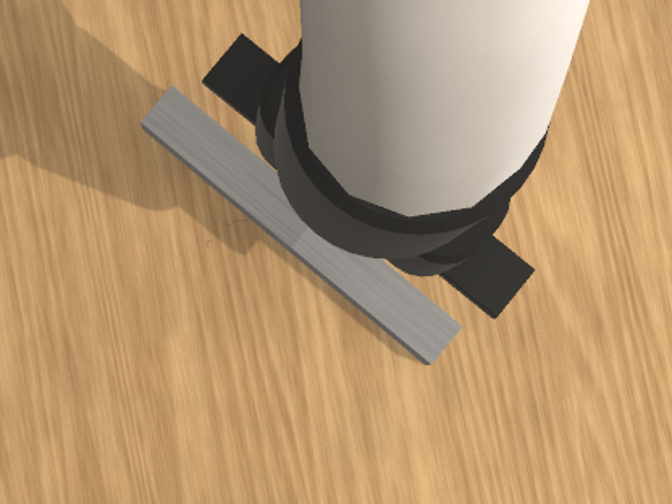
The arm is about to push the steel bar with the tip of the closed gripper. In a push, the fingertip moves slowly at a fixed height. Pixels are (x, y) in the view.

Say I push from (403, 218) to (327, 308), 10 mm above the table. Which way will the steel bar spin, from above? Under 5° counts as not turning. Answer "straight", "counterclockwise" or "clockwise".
clockwise
